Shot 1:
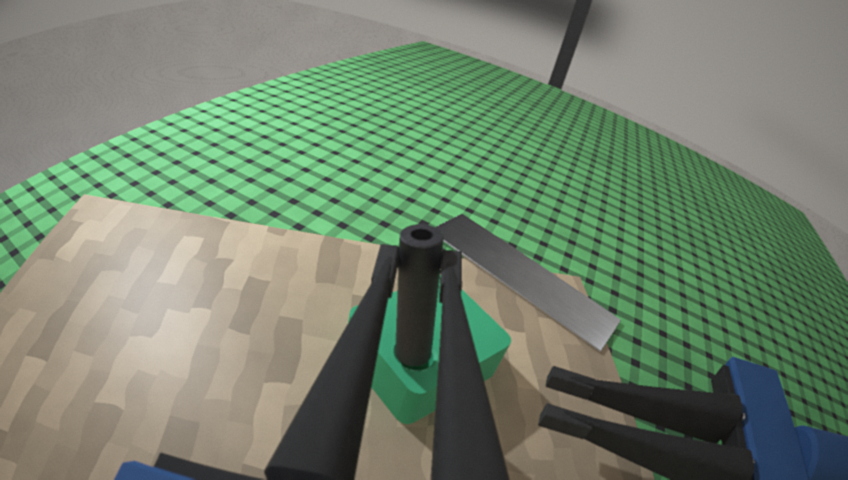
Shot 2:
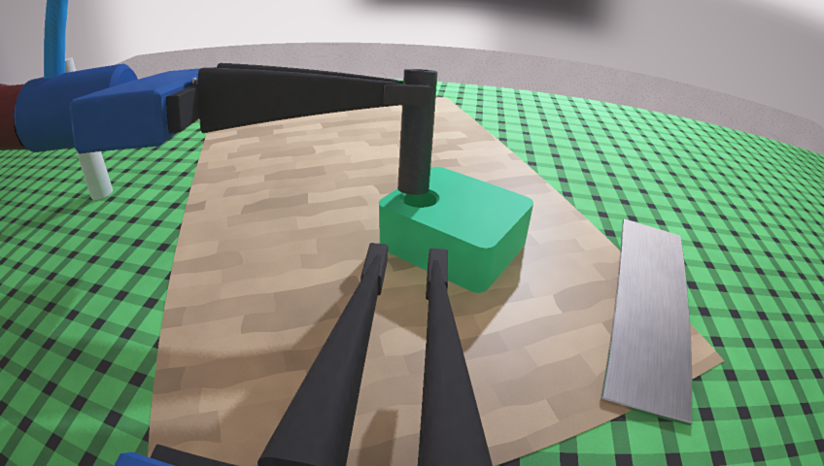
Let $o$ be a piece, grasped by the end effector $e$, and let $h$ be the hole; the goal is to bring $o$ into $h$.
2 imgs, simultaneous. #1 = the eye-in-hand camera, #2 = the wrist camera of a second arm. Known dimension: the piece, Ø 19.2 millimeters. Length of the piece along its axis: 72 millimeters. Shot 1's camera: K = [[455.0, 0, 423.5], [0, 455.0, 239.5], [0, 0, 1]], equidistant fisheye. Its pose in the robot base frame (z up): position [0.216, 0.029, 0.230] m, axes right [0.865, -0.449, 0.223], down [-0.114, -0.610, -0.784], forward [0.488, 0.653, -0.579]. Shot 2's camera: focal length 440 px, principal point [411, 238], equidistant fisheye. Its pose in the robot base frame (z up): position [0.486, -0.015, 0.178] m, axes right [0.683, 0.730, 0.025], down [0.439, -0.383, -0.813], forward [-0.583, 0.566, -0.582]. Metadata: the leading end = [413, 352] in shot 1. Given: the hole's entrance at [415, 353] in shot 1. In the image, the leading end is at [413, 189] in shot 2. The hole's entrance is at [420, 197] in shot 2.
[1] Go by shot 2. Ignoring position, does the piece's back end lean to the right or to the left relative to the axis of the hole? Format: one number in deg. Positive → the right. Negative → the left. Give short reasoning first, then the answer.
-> Leading end at [413, 189]
50 mm back along its center line: [418, 107]
If it were straight, that would be at [415, 111]
The difference has a component of 2.6 px to the right
At about 1.77 px/mm, that's 2.6 / 1.77 = 1.5 mm
Its back end leans asin(1.5 / 50) = 2° that way, so its leading end points to the left
Final answer: 2
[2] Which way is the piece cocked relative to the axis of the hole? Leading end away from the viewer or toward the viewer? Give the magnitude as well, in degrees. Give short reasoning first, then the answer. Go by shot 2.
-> If it were straight, the piece would be seen about 61° from end-on
It's seen about 71° from end-on
Its back end leans 71 - 61 = 10° away from the viewer, so its leading end points toward the viewer
Final answer: Toward, 10°
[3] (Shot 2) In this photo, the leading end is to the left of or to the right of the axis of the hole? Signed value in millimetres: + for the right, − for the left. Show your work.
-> Leading end at [413, 189], hole at [420, 197]
Gap along the axis ≈ 4.8 mm
Pushed straight in, it lands at [413, 196]
Its miss has a component of 7.0 px to the left
Scale that way ≈ 1.63 px/mm
Offset = 7.0 / 1.63 = 4.3 mm
Final answer: -4.3
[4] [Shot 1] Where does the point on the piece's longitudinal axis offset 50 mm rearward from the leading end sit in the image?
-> [418, 276]
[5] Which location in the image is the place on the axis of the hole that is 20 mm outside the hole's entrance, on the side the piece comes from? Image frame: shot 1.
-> [423, 329]
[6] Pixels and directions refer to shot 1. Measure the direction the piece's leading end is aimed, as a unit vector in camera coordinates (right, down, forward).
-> [-0.06, 0.85, 0.53]
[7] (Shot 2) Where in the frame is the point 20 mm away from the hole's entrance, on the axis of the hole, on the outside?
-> [421, 168]
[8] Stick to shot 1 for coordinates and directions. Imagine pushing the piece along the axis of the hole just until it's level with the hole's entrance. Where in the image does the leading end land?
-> [411, 358]
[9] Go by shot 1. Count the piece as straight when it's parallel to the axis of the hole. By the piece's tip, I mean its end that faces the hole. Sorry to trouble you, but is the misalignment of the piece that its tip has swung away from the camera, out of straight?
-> No
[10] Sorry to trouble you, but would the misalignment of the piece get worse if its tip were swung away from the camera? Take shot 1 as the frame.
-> No
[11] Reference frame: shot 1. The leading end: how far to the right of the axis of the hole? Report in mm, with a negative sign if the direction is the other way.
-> -1.1
